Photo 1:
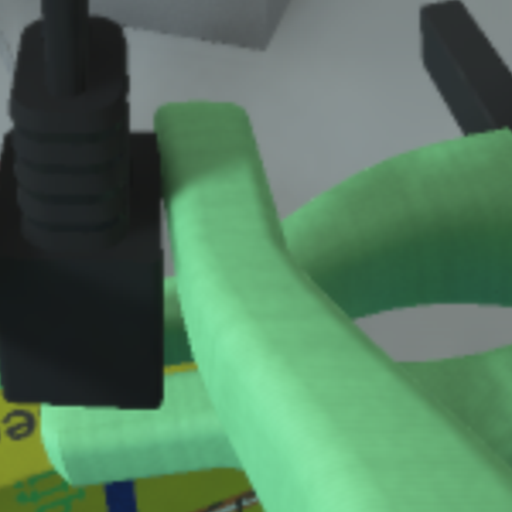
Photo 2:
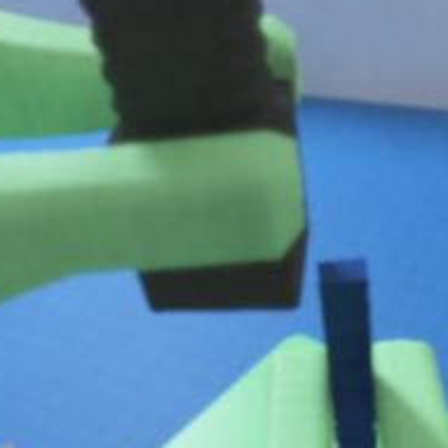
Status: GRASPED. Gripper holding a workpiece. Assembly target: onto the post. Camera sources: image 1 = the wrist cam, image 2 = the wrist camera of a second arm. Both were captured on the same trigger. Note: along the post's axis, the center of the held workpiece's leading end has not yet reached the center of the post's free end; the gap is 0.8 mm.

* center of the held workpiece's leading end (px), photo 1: (85, 335)
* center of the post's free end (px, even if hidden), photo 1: (90, 249)
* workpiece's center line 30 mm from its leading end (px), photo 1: (69, 68)
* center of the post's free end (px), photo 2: (342, 270)
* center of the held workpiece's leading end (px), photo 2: (233, 267)
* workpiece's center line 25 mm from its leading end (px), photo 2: (181, 38)
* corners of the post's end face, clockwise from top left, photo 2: (316, 261), (366, 257), (368, 278), (317, 282)
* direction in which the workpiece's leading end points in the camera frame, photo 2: [0.10, 0.74, 0.67]
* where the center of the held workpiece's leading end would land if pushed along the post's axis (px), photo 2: (234, 273)
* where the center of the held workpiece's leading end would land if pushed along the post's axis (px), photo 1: (86, 341)
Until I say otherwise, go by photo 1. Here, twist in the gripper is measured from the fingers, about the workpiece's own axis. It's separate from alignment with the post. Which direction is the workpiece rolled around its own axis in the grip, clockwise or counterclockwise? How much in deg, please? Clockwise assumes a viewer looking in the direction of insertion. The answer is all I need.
clockwise, 5 deg
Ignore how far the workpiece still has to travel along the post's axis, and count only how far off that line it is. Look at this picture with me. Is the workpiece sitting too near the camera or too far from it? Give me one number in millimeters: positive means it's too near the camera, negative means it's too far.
+11 mm
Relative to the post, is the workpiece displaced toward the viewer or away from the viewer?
Toward the viewer
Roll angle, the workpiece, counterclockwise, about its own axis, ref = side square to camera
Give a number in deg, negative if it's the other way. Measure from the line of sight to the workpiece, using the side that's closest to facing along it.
-5
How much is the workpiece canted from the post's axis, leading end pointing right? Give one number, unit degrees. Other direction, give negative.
-3
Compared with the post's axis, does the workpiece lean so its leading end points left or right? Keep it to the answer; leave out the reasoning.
left
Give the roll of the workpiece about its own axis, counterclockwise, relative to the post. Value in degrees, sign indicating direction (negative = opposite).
-5
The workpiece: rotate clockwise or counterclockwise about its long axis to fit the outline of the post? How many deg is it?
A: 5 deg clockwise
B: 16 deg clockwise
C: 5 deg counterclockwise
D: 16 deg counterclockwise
C
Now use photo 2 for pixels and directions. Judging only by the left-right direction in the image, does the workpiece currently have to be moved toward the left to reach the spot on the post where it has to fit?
No
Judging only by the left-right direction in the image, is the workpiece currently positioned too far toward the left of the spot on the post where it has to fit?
Yes
